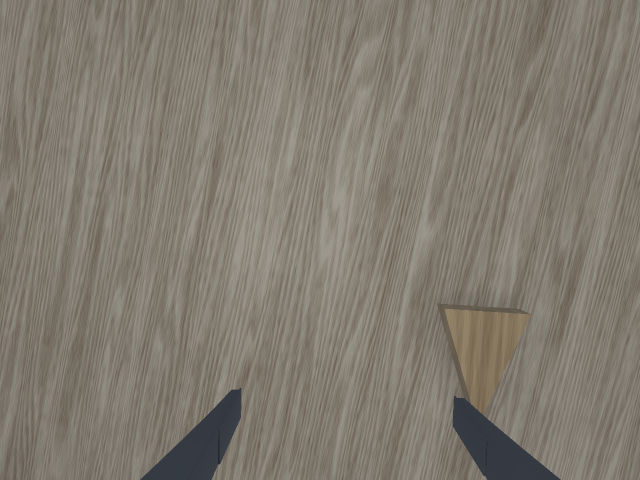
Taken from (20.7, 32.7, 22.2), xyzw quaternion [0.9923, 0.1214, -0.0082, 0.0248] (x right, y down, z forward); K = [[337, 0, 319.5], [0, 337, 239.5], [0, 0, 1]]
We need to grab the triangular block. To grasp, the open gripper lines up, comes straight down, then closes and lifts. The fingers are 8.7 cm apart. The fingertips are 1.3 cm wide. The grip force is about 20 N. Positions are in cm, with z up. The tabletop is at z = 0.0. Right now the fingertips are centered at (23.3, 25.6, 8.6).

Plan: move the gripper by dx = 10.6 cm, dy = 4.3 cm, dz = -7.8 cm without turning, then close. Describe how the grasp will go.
A finger hits the triangular block on the way in.

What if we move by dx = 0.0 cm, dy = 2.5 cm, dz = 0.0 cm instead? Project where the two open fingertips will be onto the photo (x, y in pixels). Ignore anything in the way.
(255, 345) and (468, 353)

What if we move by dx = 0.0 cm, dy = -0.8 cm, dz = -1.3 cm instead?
(244, 404) and (437, 411)

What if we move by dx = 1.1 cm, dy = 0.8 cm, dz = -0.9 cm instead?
(275, 380) and (474, 388)

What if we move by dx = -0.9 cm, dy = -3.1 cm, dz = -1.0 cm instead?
(212, 450) and (407, 458)

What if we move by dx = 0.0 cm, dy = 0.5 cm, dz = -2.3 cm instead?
(256, 367) and (438, 373)

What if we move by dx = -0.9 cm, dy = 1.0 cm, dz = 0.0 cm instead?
(226, 374) and (438, 382)

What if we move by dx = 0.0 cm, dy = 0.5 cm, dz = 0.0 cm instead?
(243, 390) and (455, 399)

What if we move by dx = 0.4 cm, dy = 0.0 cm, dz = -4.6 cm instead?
(269, 360) and (428, 366)
